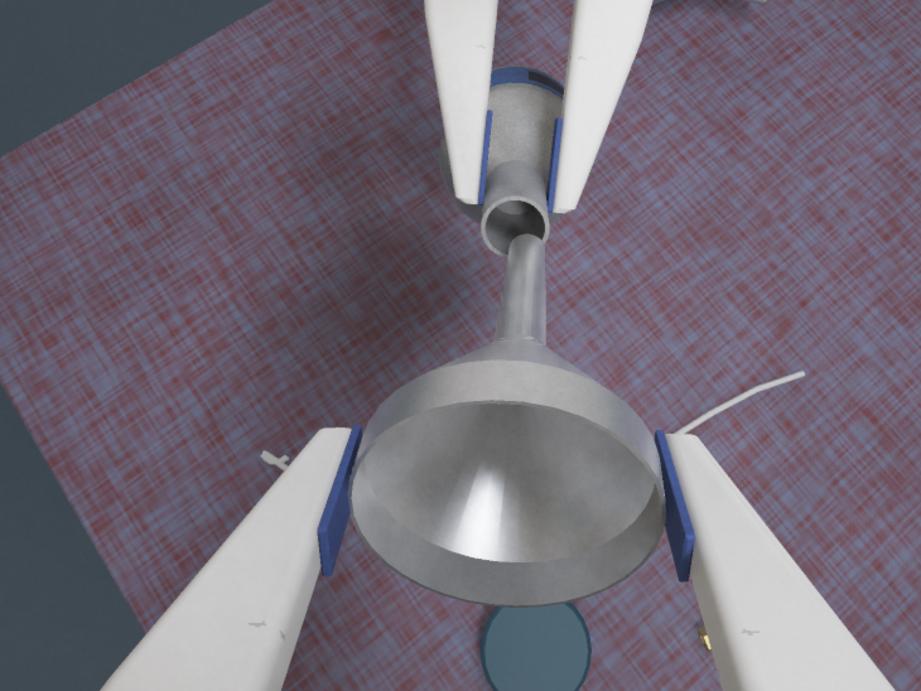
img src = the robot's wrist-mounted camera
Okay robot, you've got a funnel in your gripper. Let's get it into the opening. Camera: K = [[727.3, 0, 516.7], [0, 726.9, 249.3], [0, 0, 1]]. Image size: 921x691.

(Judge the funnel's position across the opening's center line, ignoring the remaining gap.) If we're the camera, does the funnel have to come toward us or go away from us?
toward us

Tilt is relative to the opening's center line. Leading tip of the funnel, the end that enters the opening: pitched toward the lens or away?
Toward the lens

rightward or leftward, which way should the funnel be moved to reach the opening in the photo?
leftward

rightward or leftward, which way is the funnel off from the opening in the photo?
rightward

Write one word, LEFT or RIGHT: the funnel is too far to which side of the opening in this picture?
RIGHT

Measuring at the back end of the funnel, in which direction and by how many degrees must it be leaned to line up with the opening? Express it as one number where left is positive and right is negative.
-3.6°

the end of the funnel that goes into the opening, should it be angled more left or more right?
left
